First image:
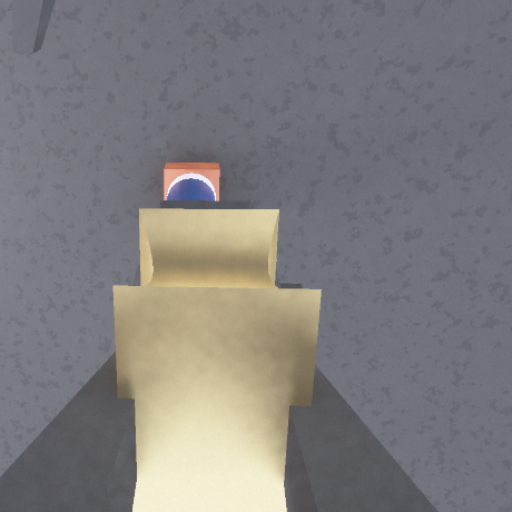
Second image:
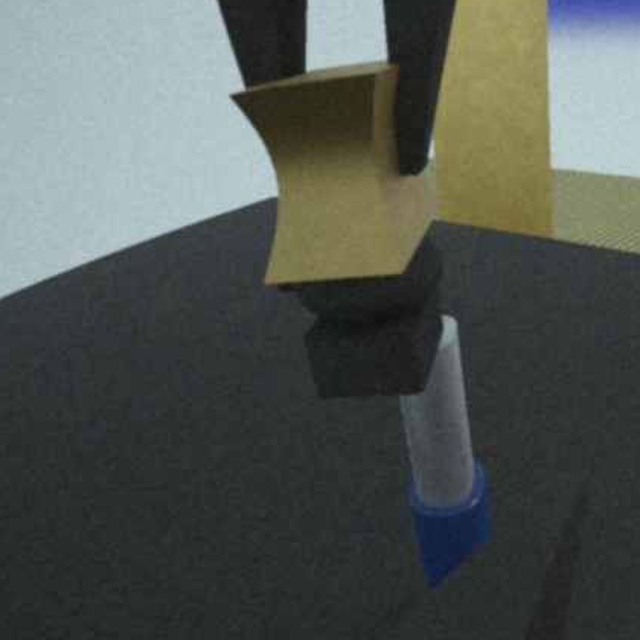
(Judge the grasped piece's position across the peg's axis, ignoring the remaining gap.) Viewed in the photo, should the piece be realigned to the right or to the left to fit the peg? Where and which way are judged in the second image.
Right

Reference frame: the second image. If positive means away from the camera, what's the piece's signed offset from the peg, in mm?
-15.4 mm

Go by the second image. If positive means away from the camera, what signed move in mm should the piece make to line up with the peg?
+15.4 mm

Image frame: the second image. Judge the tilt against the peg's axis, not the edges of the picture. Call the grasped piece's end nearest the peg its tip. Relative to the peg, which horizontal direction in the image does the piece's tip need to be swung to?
Left
